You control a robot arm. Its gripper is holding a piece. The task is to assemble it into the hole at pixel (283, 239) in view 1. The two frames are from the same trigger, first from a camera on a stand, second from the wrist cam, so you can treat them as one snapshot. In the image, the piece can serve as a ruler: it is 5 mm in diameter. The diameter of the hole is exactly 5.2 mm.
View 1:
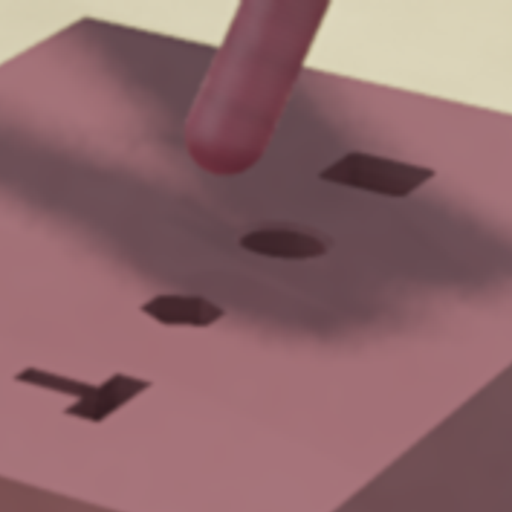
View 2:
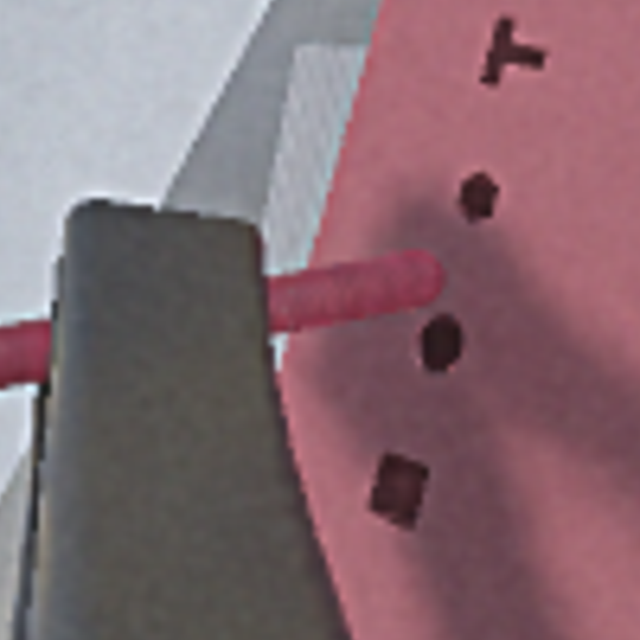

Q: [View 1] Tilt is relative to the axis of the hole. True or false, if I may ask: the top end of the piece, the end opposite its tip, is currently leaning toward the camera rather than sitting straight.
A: False
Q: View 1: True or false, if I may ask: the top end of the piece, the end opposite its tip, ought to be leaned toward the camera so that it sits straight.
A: True
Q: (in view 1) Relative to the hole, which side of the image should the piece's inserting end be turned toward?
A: Right
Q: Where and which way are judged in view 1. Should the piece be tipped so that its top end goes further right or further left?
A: left
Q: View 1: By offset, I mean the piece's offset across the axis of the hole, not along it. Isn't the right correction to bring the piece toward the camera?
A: No
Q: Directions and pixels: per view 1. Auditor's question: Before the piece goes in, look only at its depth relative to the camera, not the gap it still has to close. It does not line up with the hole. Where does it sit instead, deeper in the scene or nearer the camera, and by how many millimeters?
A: Nearer the camera, 4.5 mm
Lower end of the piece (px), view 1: (209, 171)
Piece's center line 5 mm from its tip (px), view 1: (244, 93)
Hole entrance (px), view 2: (438, 342)
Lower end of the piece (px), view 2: (438, 273)
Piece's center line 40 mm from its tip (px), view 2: (35, 350)
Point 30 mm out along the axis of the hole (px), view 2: (205, 284)
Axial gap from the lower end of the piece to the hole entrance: 5.6 mm
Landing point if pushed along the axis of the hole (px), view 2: (478, 285)
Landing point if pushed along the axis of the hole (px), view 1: (198, 259)
